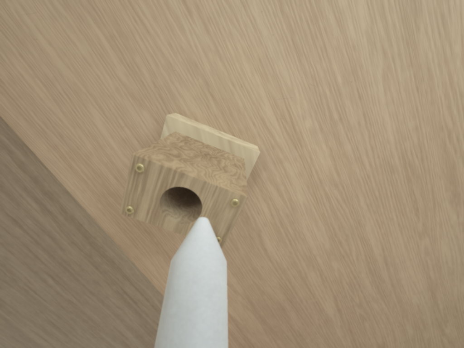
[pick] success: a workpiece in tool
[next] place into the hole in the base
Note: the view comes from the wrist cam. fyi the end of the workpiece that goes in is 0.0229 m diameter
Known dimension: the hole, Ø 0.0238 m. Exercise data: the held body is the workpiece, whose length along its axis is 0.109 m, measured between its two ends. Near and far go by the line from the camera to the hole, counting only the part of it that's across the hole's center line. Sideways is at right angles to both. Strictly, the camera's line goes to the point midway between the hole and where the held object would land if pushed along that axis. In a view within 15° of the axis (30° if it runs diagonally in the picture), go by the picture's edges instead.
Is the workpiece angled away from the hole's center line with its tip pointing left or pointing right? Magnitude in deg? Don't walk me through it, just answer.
12° left

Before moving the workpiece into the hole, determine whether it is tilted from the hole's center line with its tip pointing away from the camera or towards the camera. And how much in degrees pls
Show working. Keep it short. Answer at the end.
If it were straight, the workpiece would be seen about 37° from end-on
It's seen about 57° from end-on
Its back end leans 57 - 37 = 20° away from the camera, so its tip points towards the camera
Final answer: 20° towards
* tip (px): (202, 220)
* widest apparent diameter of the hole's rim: 43 px
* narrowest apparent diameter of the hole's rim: 36 px
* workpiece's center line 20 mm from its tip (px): (199, 262)
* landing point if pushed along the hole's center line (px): (206, 207)
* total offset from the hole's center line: 14.3 mm
